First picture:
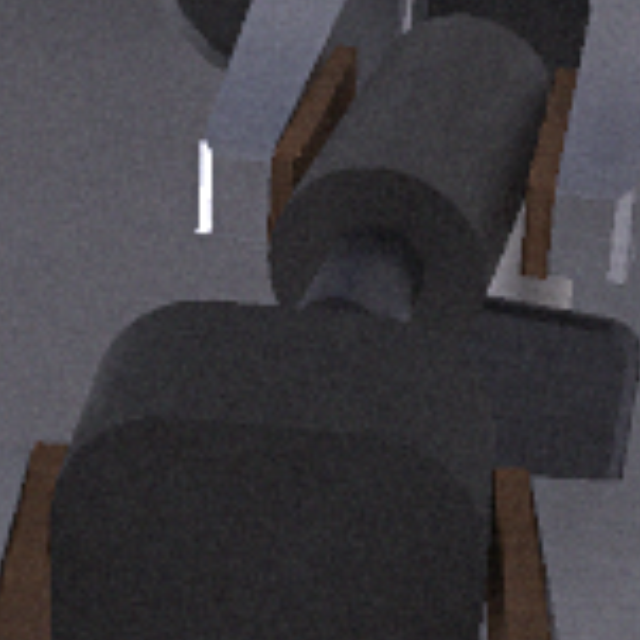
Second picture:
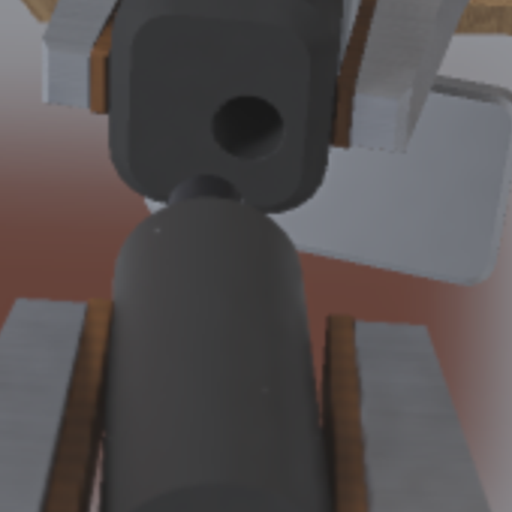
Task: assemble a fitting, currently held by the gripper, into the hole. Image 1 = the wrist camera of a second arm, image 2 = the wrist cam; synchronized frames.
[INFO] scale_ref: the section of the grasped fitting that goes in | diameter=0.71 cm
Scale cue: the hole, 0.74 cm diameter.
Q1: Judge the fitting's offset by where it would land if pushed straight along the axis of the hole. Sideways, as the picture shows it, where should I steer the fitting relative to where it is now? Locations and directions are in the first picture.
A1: Further right
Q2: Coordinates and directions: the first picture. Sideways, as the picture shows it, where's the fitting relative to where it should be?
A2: Too far left
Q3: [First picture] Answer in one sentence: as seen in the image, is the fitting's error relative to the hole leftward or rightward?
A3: Its error is leftward.
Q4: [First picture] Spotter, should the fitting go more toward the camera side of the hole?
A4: Yes
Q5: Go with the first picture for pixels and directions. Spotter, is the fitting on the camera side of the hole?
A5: No
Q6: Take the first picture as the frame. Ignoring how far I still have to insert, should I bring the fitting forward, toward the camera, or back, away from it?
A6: I should bring it forward.
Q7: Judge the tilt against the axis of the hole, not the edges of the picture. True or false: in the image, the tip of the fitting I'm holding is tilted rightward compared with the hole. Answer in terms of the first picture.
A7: False
